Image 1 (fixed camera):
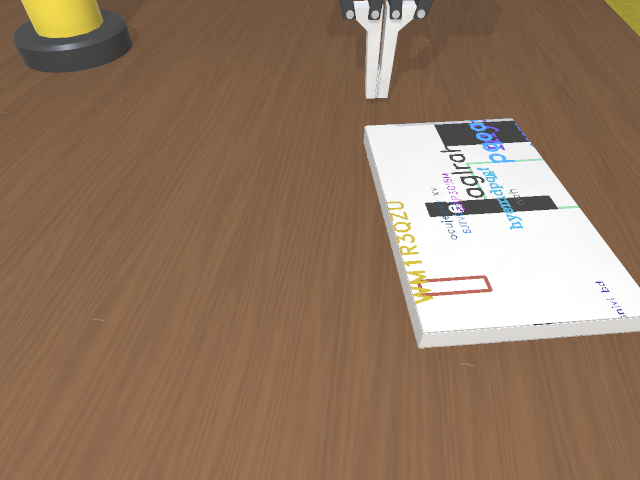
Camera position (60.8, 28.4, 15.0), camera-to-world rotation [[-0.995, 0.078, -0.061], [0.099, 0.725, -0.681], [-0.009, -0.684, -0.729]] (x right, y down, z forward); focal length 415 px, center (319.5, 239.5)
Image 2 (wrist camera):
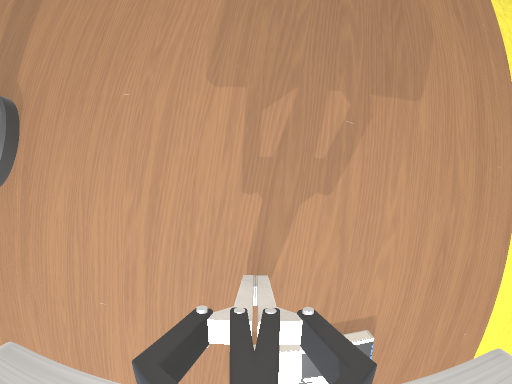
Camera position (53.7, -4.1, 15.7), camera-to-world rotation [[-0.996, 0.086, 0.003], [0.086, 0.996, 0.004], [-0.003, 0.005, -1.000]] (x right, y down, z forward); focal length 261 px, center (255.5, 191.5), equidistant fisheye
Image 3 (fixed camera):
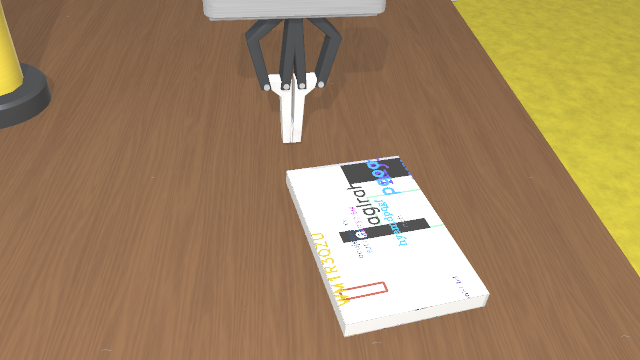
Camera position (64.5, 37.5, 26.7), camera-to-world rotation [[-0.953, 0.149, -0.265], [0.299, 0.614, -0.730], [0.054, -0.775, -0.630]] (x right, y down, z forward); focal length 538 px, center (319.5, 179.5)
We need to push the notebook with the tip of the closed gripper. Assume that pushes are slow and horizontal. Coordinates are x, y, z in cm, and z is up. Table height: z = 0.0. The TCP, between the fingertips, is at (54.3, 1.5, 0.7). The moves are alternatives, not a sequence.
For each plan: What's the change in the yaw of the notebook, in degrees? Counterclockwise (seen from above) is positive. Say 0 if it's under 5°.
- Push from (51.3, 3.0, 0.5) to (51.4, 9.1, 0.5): 0
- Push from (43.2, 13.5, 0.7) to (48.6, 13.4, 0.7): 0
